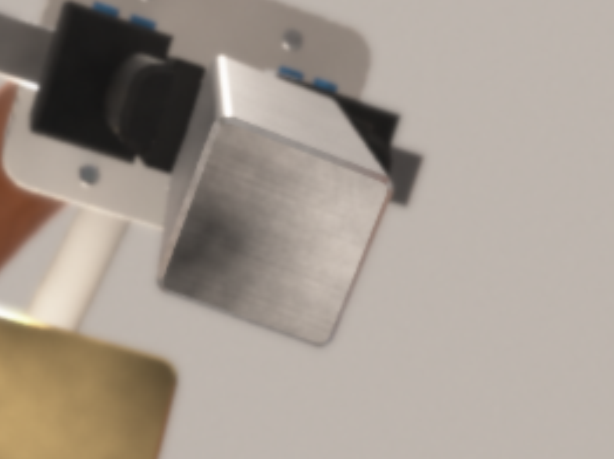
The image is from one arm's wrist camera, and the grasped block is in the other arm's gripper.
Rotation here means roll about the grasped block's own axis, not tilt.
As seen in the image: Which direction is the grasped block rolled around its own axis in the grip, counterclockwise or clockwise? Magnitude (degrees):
2° clockwise

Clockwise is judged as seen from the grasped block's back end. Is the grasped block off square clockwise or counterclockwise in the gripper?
counterclockwise

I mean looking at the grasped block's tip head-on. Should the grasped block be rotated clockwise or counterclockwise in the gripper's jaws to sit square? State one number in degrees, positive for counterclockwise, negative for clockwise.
2
